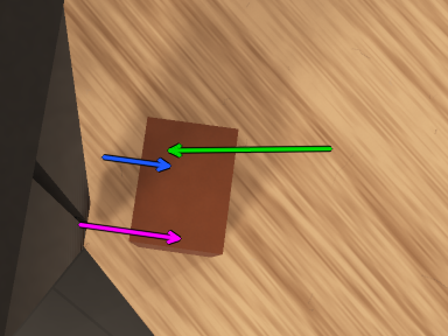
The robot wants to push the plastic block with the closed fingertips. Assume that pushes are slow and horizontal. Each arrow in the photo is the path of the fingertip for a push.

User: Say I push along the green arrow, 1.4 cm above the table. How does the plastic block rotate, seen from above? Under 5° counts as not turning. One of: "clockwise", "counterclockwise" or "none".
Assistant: counterclockwise
